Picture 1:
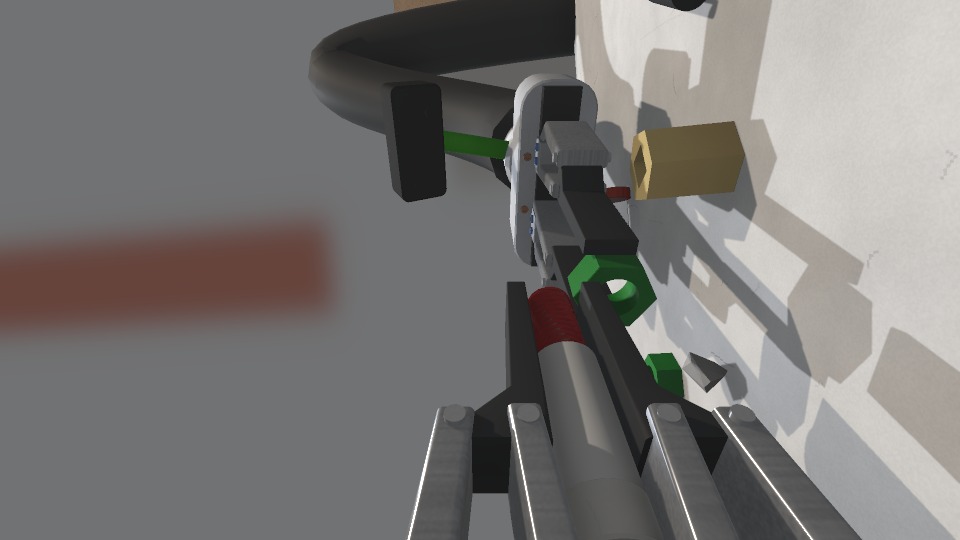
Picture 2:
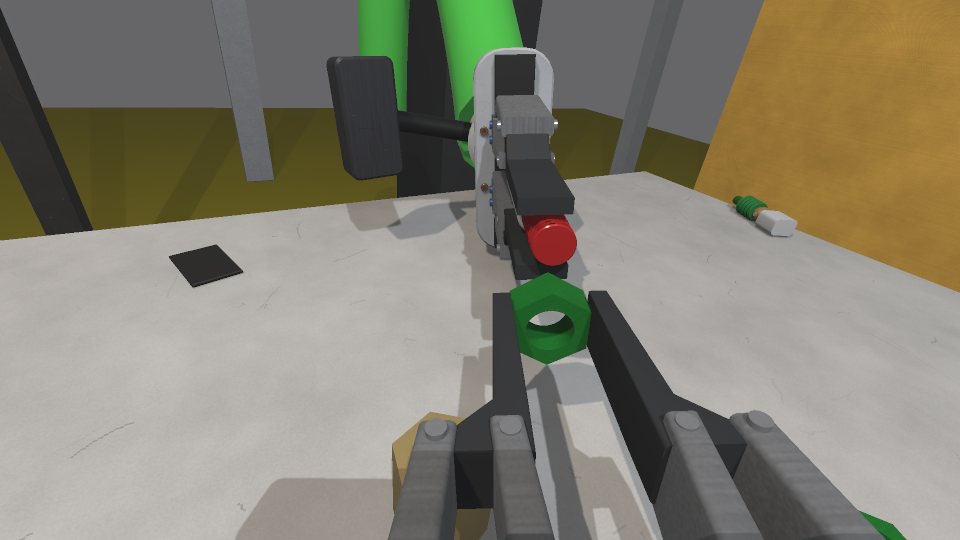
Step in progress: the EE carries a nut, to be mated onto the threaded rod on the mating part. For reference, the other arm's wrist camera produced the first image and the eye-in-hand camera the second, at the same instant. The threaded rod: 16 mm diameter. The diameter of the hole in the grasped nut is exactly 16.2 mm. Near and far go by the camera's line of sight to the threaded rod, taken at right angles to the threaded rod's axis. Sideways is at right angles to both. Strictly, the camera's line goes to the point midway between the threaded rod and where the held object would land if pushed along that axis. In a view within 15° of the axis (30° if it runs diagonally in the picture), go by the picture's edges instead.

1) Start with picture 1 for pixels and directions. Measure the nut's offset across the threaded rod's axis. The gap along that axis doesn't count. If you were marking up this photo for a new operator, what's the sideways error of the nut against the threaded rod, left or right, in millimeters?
Right, 22 mm
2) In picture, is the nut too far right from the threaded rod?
Yes
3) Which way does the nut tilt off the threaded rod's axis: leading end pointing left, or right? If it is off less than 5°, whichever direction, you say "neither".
neither
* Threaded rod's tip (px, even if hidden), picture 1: (548, 304)
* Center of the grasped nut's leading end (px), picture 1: (615, 298)
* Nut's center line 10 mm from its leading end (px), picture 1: (608, 283)
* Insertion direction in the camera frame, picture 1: [0.00, 0.49, -0.87]
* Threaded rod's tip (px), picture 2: (554, 246)
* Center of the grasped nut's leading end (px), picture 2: (545, 307)
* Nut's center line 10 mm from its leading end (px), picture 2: (548, 324)
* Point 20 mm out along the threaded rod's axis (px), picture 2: (566, 274)
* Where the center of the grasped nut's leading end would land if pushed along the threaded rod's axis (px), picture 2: (544, 306)
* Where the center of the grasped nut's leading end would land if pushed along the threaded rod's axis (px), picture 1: (615, 299)
